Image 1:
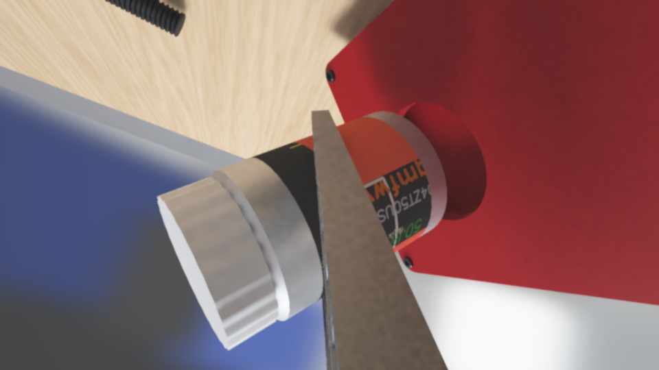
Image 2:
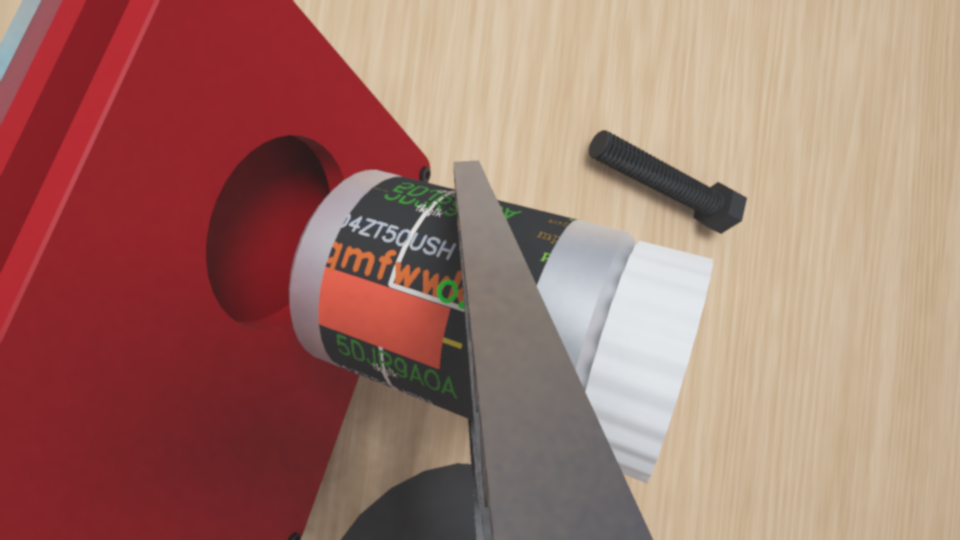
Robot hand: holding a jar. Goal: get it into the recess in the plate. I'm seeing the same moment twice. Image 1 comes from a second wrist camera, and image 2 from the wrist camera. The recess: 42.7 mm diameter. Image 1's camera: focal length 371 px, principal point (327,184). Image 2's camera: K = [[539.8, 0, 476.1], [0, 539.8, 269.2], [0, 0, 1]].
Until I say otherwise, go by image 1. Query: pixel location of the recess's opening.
(431,163)
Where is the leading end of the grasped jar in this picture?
(398,172)
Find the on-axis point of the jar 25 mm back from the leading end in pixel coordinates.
(336,202)
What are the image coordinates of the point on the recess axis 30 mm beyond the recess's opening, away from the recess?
(363,197)
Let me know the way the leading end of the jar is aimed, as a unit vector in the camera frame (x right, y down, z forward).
[0.81, -0.36, 0.47]
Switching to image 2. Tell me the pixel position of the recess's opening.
(288,234)
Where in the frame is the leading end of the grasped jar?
(351,263)
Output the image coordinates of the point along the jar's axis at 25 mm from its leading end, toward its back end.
(456,297)
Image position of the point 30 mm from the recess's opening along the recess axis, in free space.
(407,268)
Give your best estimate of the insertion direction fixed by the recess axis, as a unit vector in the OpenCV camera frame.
[-0.91, -0.25, 0.35]
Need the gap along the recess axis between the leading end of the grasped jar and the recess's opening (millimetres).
15.7
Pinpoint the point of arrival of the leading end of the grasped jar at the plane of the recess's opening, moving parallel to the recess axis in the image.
(292,246)
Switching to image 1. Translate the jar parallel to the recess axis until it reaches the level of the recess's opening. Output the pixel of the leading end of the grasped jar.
(432,155)
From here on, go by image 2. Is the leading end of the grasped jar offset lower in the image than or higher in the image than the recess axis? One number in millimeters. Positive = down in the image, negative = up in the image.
2.3
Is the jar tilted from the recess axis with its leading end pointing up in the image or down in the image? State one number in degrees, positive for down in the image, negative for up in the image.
-1
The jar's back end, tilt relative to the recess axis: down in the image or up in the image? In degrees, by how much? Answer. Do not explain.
1° down
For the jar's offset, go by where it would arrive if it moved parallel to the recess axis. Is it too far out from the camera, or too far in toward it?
Too far out from the camera, 2.3 mm.
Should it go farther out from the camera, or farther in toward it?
Farther in toward the camera, 2.3 mm.
